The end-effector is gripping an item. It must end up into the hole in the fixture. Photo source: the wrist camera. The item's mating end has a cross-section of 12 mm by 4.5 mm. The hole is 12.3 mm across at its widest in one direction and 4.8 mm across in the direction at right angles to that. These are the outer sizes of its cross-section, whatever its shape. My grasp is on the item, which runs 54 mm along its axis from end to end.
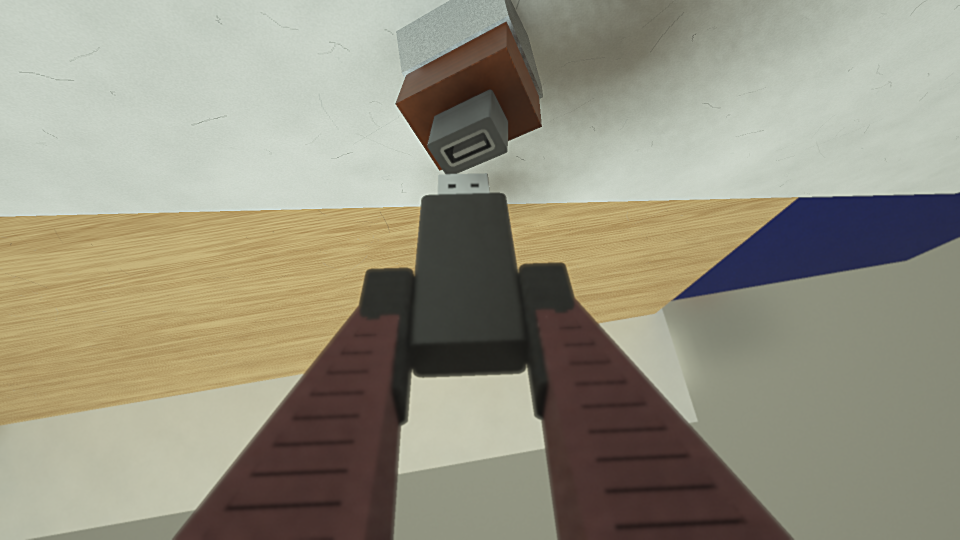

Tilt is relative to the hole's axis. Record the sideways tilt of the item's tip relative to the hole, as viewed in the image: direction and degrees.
Left, 5°
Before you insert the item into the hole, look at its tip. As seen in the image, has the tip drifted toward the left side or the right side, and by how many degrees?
The left side, 5 degrees
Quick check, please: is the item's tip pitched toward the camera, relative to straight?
No
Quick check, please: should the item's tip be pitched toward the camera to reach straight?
Yes
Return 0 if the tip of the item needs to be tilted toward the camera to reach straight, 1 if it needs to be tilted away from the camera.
0
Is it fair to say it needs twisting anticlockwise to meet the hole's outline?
Yes
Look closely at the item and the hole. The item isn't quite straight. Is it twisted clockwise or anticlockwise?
clockwise
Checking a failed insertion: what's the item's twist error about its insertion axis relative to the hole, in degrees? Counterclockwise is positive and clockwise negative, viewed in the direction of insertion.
-27°
